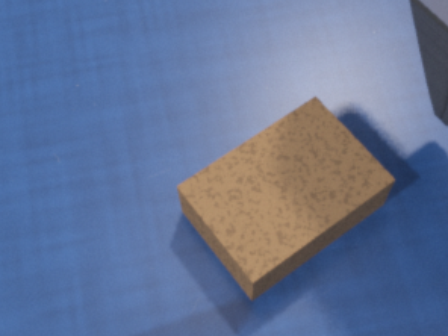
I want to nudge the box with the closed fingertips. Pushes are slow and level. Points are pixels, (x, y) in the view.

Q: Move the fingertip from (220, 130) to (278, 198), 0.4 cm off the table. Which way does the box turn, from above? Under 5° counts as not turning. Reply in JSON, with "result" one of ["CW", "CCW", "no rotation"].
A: {"result": "no rotation"}
